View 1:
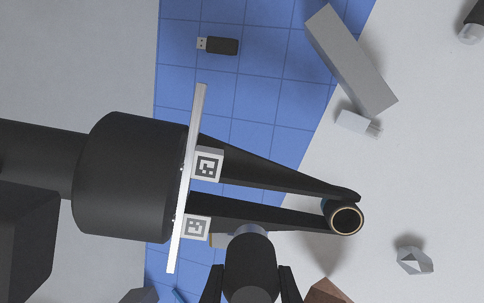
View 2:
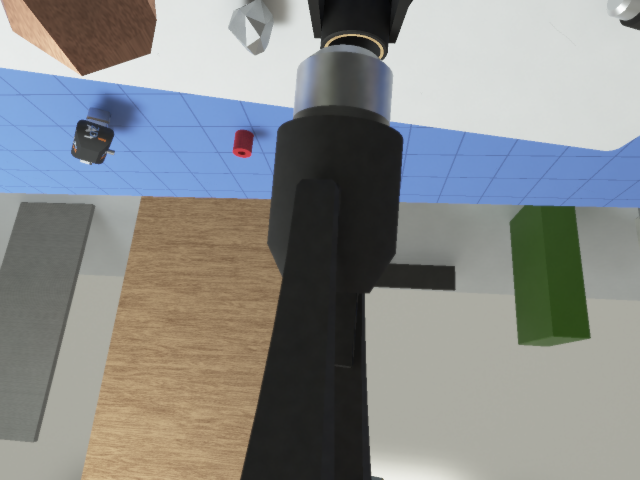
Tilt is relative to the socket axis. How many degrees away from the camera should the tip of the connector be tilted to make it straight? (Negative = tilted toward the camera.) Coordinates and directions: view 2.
2°
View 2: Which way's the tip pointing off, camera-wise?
Toward the camera.
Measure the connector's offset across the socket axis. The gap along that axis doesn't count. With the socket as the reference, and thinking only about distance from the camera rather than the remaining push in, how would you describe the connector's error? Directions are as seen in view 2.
Closer to the camera than the target
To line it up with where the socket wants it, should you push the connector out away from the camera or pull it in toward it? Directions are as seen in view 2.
Push out
